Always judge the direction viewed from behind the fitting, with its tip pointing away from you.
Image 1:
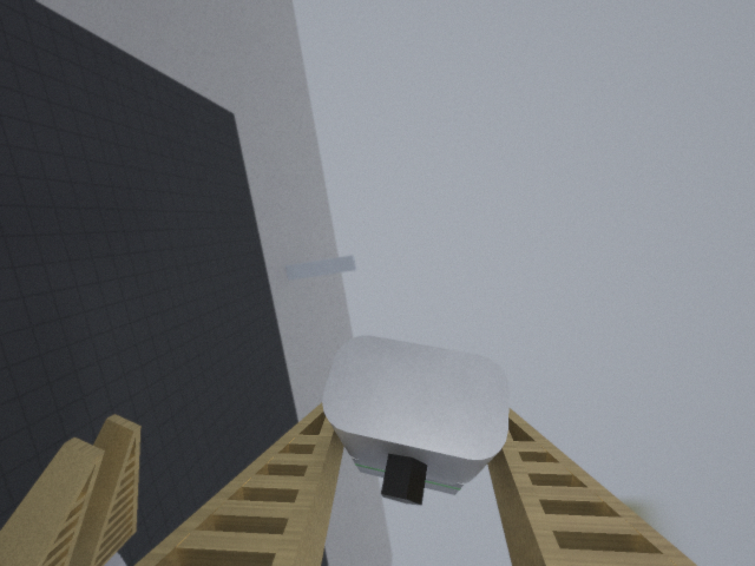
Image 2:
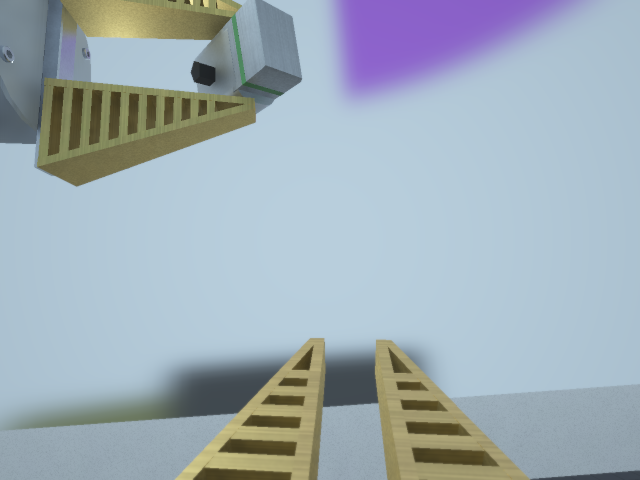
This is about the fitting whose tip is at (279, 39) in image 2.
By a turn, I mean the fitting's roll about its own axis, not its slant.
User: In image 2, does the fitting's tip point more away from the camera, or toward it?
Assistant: toward
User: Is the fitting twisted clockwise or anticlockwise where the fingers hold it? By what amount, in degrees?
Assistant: 10° clockwise
